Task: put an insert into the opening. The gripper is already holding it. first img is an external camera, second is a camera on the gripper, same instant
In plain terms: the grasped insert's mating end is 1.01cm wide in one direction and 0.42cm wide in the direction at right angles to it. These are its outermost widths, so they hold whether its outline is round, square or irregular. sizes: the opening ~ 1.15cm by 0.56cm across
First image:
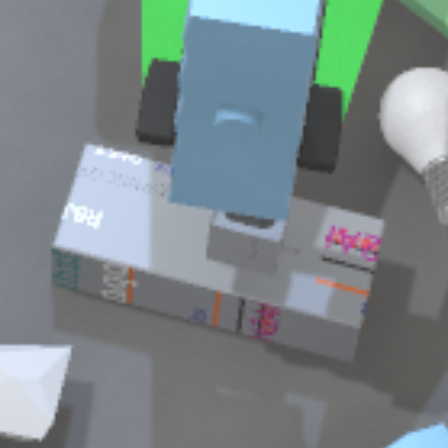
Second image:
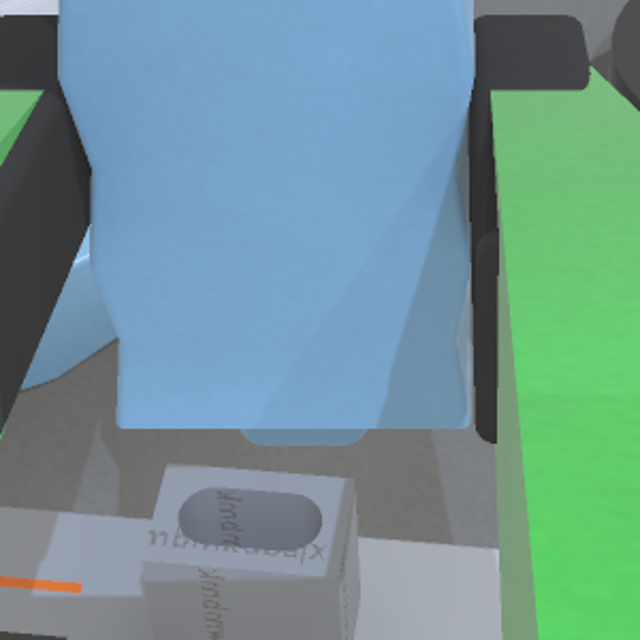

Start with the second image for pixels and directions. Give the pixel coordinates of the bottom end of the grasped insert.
[304, 425]
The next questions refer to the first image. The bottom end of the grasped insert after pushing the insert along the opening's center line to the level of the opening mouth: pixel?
[227, 219]
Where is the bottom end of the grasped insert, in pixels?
[229, 199]
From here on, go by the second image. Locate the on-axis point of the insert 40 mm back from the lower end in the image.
[275, 23]
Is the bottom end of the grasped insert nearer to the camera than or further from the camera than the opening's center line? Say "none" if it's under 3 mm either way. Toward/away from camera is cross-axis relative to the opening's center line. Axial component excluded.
none
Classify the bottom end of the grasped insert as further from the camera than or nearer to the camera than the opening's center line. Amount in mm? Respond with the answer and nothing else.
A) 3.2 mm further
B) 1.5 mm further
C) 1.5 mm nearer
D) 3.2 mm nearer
B
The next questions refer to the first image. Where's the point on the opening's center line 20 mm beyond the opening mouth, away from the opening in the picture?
[256, 169]
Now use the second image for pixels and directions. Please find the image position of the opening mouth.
[250, 518]
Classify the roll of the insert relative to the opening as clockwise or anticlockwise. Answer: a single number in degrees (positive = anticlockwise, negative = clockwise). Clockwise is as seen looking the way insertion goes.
6
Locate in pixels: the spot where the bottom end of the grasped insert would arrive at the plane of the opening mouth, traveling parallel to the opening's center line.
[310, 496]
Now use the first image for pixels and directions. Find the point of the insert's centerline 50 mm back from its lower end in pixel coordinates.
[245, 80]
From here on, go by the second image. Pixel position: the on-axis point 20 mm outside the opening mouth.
[232, 350]
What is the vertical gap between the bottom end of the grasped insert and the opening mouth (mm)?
8.9 mm
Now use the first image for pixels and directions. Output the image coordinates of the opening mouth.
[250, 213]
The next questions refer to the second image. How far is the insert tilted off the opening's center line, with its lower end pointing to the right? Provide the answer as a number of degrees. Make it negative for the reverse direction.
0
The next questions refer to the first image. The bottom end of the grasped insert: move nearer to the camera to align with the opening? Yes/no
no
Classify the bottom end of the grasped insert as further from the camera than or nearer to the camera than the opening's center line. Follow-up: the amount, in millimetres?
nearer, 2.1 mm
